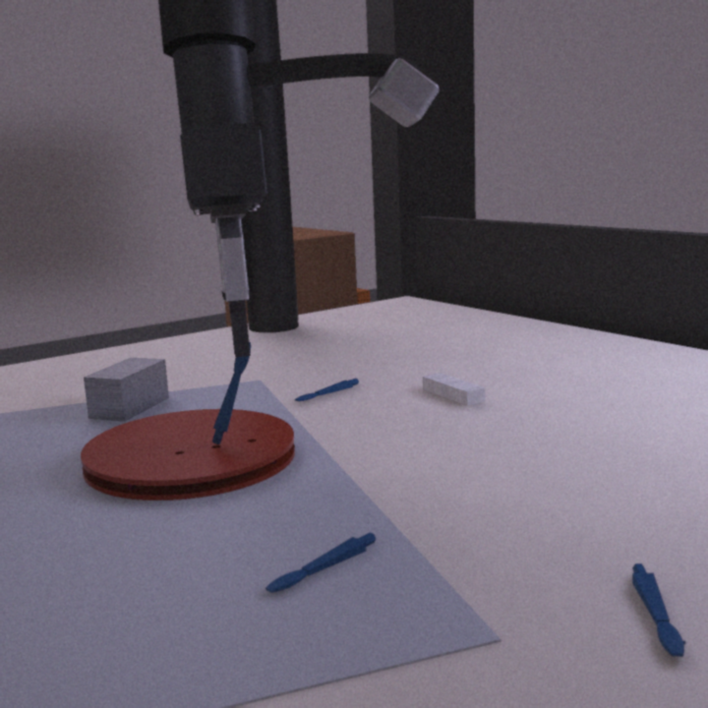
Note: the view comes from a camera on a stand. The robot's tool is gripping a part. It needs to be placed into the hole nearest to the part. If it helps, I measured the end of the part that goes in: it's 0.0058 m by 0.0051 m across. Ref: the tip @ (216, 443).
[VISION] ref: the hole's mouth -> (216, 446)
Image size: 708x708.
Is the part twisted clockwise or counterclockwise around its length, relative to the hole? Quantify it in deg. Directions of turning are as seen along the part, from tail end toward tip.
Can't tell exactly from this view: somewhere between 52.0° clockwise and 1.0° clockwise. A closer look or another angle would help.

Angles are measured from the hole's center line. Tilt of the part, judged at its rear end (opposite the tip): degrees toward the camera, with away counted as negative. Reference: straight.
-3.4°

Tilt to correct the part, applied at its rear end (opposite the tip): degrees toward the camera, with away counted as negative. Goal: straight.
3.4°
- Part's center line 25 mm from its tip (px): (227, 406)
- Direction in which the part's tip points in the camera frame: [-0.31, 0.95, 0.11]
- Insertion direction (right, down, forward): [0.04, 0.97, 0.24]
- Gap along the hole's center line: 2.3 mm
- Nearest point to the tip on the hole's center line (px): (215, 443)
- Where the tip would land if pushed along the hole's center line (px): (216, 446)
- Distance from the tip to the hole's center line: 0.3 mm
